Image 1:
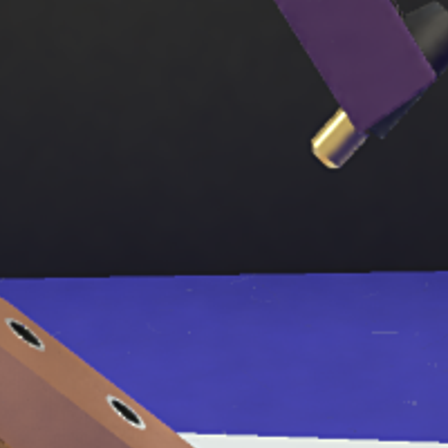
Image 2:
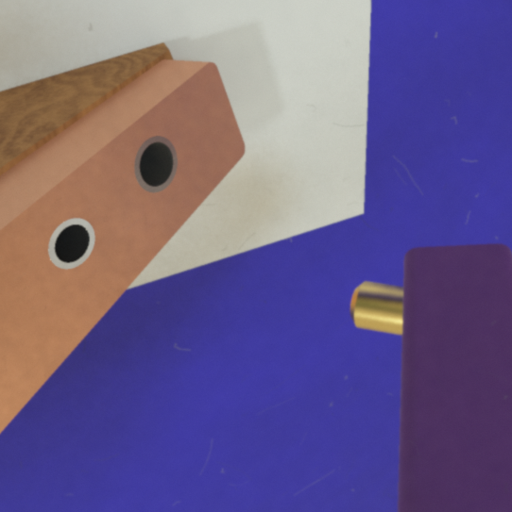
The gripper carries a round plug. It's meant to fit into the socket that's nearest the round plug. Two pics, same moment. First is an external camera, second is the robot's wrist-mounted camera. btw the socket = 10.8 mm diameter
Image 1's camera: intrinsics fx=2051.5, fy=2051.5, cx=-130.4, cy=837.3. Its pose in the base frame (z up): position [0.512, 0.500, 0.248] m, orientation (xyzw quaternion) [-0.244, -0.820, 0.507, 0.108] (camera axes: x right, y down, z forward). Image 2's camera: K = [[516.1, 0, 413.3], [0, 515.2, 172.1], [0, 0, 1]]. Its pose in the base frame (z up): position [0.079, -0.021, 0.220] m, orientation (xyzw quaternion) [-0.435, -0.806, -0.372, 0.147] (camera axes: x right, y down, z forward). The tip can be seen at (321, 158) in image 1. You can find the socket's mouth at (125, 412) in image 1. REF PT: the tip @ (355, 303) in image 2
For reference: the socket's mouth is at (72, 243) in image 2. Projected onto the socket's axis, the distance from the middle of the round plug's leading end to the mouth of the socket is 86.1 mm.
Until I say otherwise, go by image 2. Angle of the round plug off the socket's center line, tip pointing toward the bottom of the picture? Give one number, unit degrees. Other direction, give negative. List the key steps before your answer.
Tip at (355, 303)
10 mm back along its center line: (397, 309)
If it were straight, that would be at (397, 310)
The difference has a component of 1.0 px toward the top of the picture
At about 4.6 px/mm, that's 1.0 / 4.6 = 0.2 mm
Its rear end leans asin(0.2 / 10) = 1° that way, so its tip points toward the bottom of the picture
Final answer: 1
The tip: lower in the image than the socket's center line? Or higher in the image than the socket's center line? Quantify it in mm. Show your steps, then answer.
Tip at (355, 303), socket at (72, 243)
Gap along the axis ≈ 86.1 mm
Pushed straight in, it lands at (63, 249)
Its miss has a component of 7.6 px toward the bottom of the picture
Scale that way ≈ 3.78 px/mm
Offset = 7.6 / 3.78 = 2.0 mm
Final answer: Lower, 2.0 mm
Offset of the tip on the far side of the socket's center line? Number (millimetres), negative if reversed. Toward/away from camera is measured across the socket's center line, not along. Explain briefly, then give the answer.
Image 2: tip at (355, 303), socket at (72, 243)
Image 1: tip at (321, 158), socket at (125, 412)
Let g be the gap along the axis, d the offset away from image 2's camera, and s the offset downward in image 2
s ≈ 2.0 mm
In image 2 it looks 56.9 mm out along the axis: 0.68 g + 0.73 d - 0.01 s = 56.9
In image 1 it looks 83.5 mm out along the axis: 0.97 g - 0.18 d - 0.17 s = 83.5
Solving: g = 86.0 mm, d = -2.2 mm
Final answer: -2.2
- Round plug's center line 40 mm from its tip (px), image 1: (432, 36)
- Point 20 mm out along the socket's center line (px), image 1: (170, 358)
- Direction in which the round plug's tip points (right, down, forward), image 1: [-0.61, 0.63, 0.48]
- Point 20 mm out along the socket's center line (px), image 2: (130, 253)
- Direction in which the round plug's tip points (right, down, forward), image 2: [-0.97, -0.10, 0.22]
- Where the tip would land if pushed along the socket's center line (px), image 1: (118, 406)
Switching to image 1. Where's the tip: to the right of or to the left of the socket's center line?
Left
